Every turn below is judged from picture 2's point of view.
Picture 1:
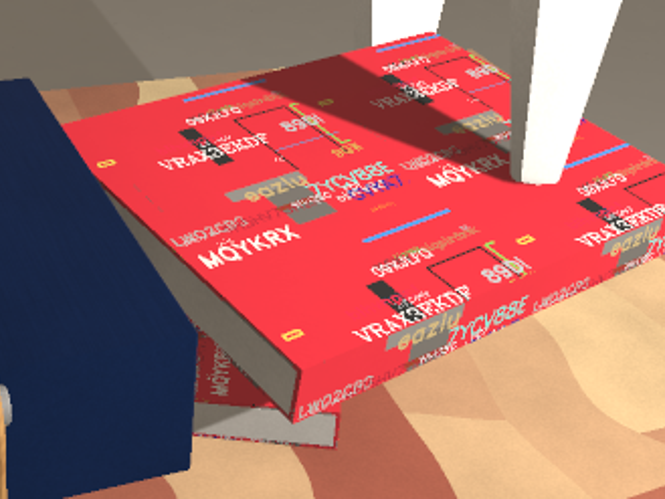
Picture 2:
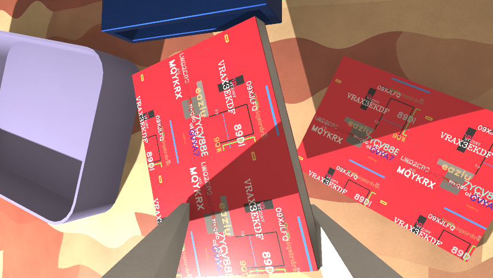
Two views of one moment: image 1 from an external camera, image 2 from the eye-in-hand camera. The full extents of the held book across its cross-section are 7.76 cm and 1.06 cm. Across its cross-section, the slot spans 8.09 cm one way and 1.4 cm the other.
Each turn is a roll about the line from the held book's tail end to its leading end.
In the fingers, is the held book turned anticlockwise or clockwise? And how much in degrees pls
Anticlockwise, 30°
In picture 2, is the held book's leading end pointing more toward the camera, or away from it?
Away
